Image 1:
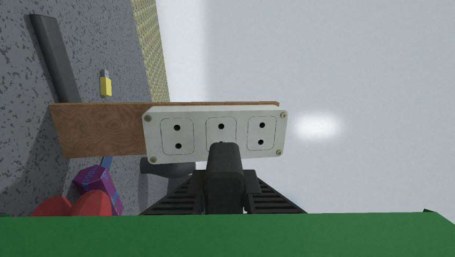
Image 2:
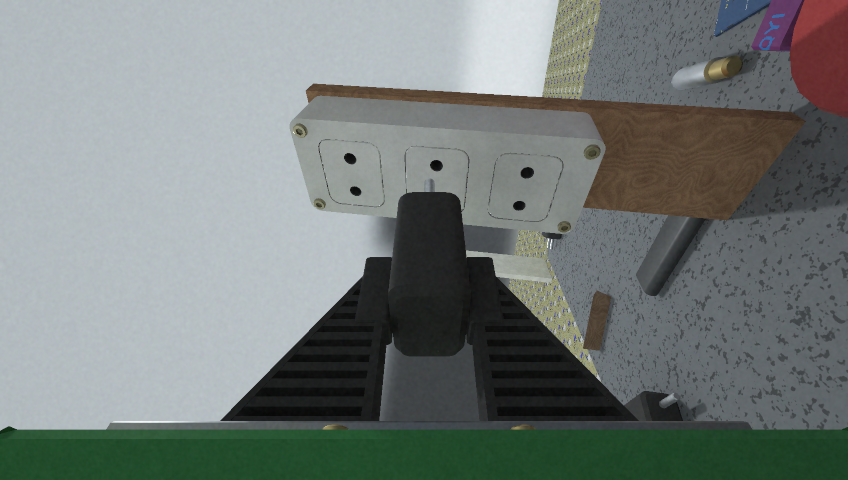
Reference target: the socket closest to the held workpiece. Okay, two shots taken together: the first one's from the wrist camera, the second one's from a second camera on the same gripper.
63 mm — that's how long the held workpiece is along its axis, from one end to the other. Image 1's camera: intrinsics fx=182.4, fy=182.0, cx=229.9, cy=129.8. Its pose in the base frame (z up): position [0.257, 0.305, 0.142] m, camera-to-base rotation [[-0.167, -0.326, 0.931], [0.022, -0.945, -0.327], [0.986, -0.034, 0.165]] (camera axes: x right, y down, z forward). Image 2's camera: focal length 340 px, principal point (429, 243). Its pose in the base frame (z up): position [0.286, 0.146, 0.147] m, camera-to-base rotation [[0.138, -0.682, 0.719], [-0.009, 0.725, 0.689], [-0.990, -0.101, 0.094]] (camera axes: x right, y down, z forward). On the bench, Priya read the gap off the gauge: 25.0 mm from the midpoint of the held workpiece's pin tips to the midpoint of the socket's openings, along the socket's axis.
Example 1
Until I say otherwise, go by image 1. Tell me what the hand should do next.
Swing the held workpiece's back end 7.6° right and 2.3° away from the camera, pivoting on its leading end. Shift the held workpiece 0.21 cm right and 0.67 cm toward the camera. Then guide it straight in.

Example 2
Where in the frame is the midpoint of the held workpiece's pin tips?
(224, 152)

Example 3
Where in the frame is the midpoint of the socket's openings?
(221, 135)

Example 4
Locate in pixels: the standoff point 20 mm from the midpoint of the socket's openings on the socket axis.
(223, 143)

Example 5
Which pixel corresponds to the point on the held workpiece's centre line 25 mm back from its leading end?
(224, 167)

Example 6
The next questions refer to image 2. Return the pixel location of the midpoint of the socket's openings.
(436, 182)

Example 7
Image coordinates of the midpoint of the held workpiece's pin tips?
(429, 201)

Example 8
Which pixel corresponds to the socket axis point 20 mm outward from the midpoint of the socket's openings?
(430, 207)

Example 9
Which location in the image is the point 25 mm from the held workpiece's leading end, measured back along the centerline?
(429, 241)

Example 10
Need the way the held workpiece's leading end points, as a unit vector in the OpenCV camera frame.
[0.00, -0.69, 0.73]

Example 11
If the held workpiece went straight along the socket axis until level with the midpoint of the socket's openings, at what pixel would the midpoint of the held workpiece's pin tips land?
(436, 170)

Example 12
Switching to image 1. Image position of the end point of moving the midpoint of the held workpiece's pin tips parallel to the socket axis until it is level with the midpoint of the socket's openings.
(221, 141)
